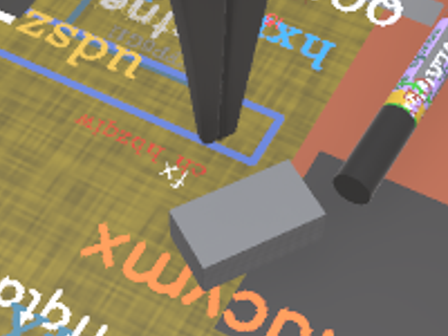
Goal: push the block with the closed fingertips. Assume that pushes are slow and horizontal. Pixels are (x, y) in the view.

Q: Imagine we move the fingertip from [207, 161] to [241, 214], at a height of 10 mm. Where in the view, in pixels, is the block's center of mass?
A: [246, 225]

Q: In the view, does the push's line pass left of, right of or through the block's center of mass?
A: Through it

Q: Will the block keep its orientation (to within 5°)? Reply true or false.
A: true
